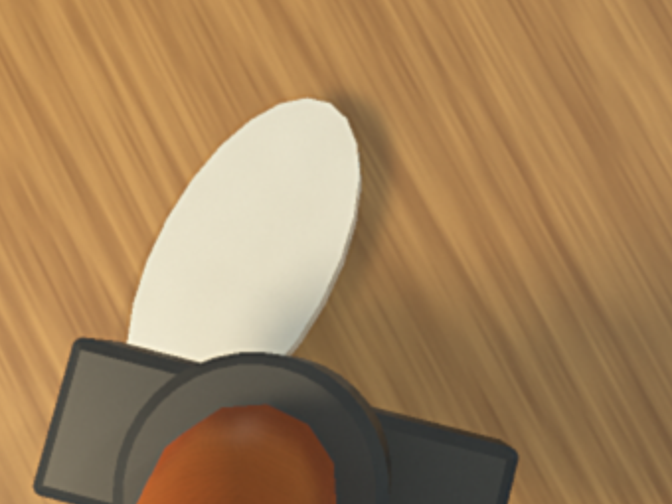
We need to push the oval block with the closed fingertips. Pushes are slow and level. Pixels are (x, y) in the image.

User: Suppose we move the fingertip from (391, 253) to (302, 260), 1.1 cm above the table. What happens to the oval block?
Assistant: It slides along with almost no turn.

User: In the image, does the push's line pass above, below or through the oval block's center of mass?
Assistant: Through it

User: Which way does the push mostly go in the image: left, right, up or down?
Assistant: left
